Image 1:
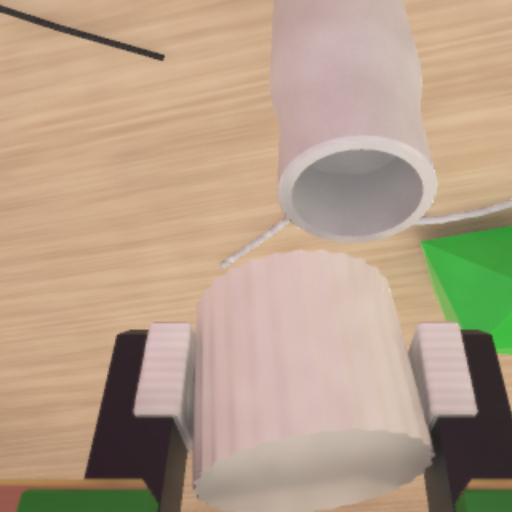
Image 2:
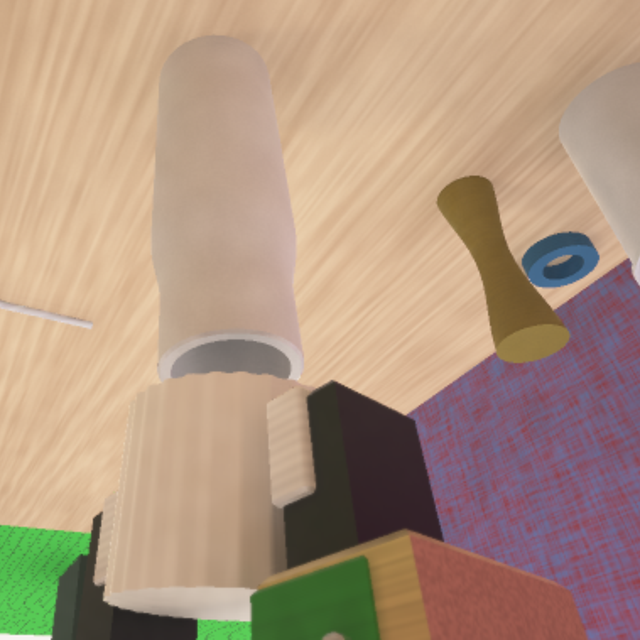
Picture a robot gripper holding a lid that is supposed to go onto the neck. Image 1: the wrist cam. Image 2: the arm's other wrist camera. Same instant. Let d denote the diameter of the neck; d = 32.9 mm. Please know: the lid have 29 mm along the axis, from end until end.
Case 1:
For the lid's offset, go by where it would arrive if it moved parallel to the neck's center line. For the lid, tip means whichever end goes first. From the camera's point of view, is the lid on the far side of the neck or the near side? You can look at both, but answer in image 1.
The far side
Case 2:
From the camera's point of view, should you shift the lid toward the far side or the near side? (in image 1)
The near side
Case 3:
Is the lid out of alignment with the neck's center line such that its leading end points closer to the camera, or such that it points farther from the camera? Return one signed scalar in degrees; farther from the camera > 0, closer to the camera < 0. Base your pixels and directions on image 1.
-1
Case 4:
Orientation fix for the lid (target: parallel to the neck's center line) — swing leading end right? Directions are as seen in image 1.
Yes
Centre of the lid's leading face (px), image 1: (294, 308)
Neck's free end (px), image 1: (357, 196)
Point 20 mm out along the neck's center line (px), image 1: (366, 280)
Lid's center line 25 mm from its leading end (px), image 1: (311, 447)
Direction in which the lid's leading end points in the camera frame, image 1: [-0.11, -0.67, 0.73]
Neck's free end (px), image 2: (231, 372)
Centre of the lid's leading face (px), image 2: (234, 417)
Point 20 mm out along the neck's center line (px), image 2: (236, 461)
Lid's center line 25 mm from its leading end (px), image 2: (230, 574)
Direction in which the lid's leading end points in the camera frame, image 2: [0.04, -0.79, 0.62]
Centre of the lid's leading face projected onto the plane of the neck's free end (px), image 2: (229, 329)
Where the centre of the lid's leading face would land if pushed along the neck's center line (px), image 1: (294, 230)
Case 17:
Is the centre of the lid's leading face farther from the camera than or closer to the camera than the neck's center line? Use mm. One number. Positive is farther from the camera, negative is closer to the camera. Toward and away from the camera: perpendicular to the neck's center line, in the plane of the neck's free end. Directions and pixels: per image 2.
-17.2
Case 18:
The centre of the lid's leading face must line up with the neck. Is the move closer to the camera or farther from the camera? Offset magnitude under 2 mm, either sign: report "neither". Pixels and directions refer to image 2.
Farther
